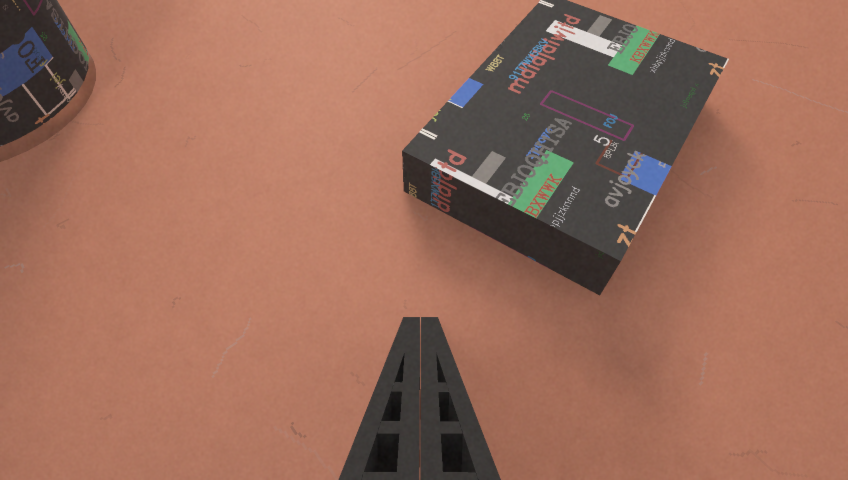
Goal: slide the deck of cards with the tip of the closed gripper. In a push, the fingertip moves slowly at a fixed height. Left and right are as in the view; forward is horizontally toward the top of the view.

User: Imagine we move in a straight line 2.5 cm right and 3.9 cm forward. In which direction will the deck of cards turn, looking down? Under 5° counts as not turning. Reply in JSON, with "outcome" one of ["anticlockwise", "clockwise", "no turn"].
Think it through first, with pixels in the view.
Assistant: The push goes from (420, 334) to (516, 197).
In the view, it goes mostly up.
The center of mass is at (569, 123).
The push's line passes through the center of mass.
Pushing up, through the center of mass, slides it with almost no turn.
Answer: {"outcome": "no turn"}

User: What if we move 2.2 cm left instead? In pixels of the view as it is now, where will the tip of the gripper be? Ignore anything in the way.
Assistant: (322, 333)

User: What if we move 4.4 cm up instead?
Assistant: (421, 221)
